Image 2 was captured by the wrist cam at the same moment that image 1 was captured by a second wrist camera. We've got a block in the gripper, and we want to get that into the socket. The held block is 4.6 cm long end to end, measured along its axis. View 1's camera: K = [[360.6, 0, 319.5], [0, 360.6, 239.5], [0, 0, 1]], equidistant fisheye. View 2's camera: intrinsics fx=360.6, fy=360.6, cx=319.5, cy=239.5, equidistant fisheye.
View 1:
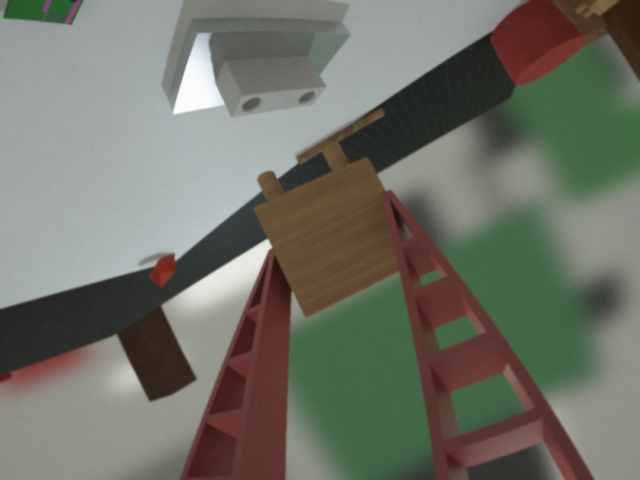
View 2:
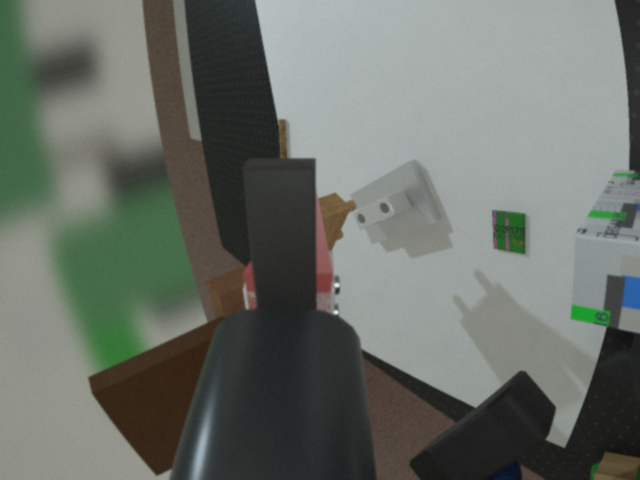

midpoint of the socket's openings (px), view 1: x=281, y=100
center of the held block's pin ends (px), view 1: x=297, y=159
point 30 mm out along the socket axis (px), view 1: x=321, y=174
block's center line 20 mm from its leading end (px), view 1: x=324, y=214
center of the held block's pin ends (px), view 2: x=346, y=219
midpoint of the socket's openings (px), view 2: x=372, y=214
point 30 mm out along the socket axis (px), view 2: x=334, y=230
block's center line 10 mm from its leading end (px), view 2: x=333, y=225
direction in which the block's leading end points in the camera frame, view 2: [0.77, -0.33, 0.55]
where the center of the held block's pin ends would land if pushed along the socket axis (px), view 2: x=373, y=208
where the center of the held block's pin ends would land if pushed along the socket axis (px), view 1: x=269, y=106
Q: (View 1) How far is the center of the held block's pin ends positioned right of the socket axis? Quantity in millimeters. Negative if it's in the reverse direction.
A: -5
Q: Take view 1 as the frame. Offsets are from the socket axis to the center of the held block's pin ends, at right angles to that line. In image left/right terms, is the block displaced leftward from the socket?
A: Yes
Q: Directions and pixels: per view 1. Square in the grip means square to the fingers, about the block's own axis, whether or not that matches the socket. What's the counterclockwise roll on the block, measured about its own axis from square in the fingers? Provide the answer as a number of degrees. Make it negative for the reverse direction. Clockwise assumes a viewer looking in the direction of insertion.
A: -26
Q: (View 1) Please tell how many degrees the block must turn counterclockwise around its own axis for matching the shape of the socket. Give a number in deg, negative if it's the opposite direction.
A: -29
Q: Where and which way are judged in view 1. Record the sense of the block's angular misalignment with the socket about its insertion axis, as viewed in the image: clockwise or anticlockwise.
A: anticlockwise
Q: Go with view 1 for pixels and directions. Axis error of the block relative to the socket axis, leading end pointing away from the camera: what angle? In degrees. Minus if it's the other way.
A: 1
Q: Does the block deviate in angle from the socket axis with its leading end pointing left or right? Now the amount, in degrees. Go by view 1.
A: 1° right
